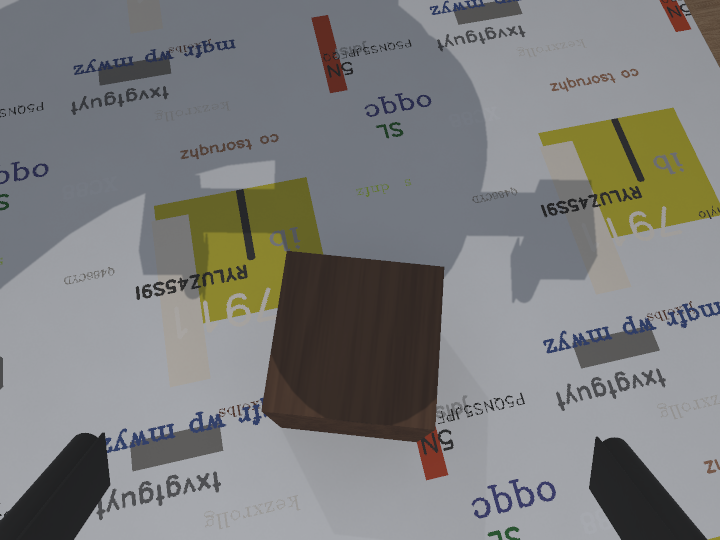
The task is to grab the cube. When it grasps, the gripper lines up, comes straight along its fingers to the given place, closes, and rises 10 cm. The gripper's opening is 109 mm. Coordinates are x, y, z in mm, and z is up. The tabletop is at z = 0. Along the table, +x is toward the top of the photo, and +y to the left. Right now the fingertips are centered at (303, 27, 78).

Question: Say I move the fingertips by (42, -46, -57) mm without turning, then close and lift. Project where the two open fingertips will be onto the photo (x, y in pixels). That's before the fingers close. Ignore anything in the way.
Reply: (327, 337) and (643, 340)

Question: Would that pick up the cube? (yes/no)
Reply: no
